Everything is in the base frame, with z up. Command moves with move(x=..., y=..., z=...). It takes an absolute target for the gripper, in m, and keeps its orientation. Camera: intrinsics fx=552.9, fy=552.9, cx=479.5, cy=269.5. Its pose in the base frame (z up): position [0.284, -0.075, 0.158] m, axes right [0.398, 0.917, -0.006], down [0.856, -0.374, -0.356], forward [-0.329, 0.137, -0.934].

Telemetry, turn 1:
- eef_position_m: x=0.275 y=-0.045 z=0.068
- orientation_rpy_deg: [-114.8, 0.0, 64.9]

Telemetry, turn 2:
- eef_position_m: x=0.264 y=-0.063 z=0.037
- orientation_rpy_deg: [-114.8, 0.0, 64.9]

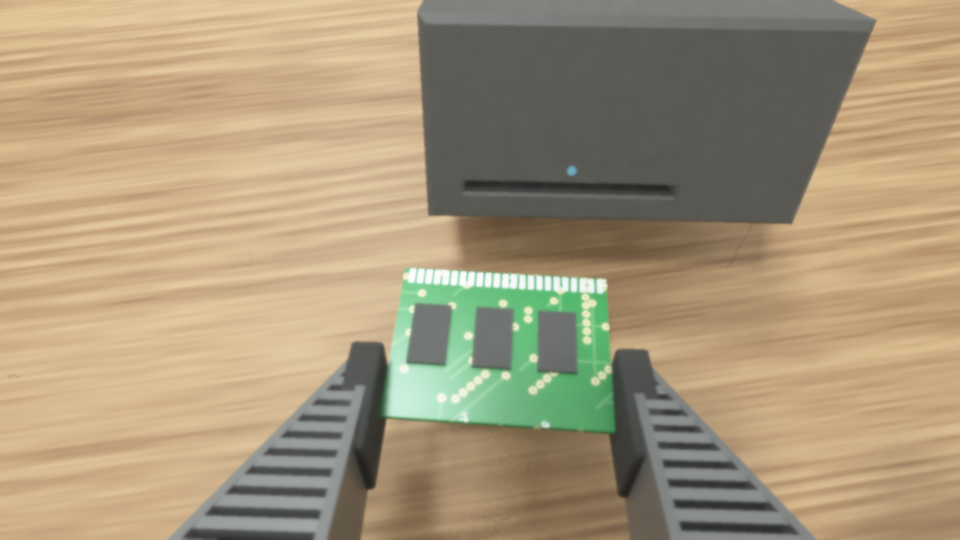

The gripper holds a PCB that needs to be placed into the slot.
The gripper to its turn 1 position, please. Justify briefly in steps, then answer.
Now at x=0.264 y=-0.063 z=0.037
Move by x=0.011 y=0.018 z=0.031
x: 0.264 + 0.011 = 0.275
y: -0.063 + 0.018 = -0.045
z: 0.037 + 0.031 = 0.068
So: move(x=0.275, y=-0.045, z=0.068)

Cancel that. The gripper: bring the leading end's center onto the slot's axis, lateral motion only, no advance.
move(x=0.261, y=-0.046, z=0.052)

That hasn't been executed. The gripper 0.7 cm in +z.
move(x=0.264, y=-0.063, z=0.044)
